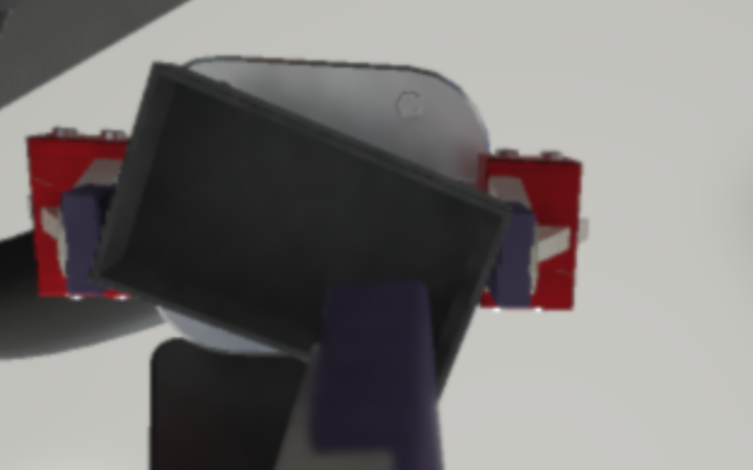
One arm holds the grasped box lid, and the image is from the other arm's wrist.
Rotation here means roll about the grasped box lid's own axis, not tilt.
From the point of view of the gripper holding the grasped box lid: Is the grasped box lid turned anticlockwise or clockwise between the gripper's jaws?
anticlockwise
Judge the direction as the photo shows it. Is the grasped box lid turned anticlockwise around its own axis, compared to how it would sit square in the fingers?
no
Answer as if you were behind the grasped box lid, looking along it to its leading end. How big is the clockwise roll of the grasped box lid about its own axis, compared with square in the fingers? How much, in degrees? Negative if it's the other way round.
-20
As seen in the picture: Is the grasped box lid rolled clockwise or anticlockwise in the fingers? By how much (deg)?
clockwise, 20°
